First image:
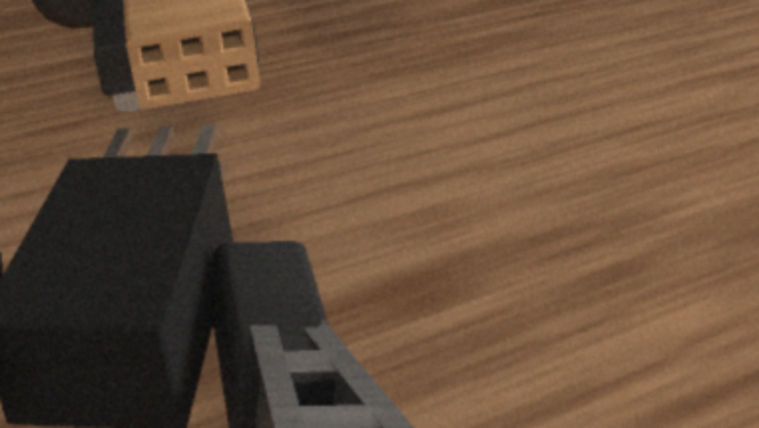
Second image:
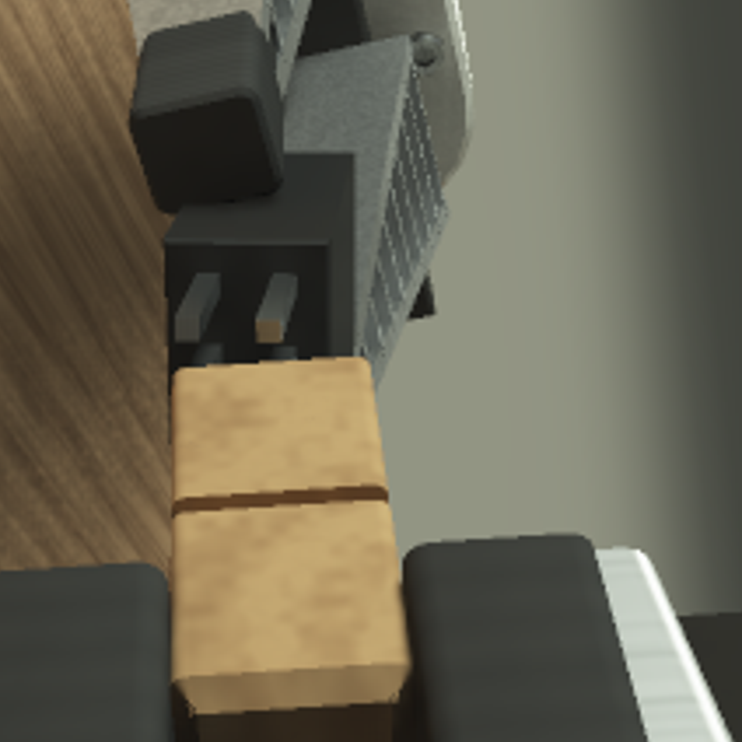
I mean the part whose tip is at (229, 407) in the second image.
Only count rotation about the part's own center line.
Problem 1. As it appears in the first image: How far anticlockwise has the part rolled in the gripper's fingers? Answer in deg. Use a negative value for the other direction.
12
